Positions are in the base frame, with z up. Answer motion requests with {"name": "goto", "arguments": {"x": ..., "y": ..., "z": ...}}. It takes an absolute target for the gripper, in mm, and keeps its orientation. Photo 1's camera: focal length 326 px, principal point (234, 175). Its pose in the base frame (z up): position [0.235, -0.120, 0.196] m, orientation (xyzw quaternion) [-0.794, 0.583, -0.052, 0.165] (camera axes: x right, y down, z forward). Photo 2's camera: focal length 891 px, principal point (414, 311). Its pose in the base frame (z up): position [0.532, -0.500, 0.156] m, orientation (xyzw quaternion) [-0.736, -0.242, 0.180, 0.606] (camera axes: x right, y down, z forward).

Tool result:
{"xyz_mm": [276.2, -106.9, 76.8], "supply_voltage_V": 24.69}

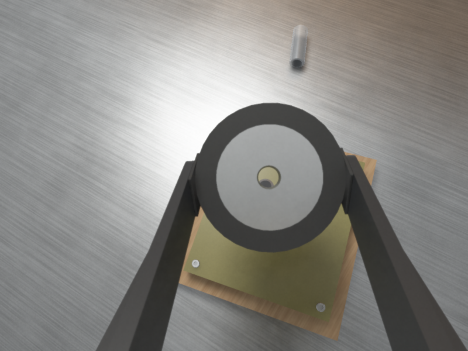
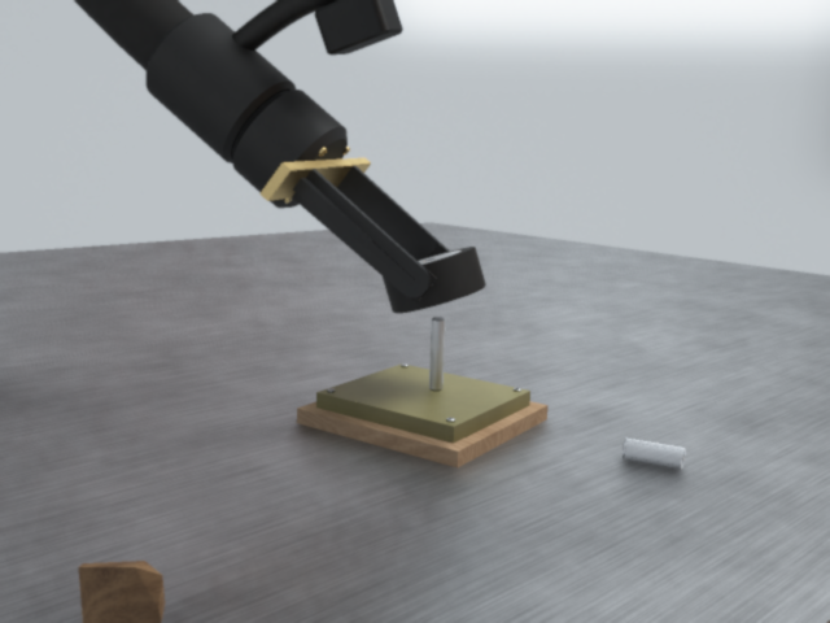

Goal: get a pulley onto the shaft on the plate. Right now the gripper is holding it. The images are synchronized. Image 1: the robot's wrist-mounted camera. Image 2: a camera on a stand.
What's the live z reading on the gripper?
76.8
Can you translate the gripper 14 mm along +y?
{"name": "goto", "arguments": {"x": 276.2, "y": -92.9, "z": 76.8}}
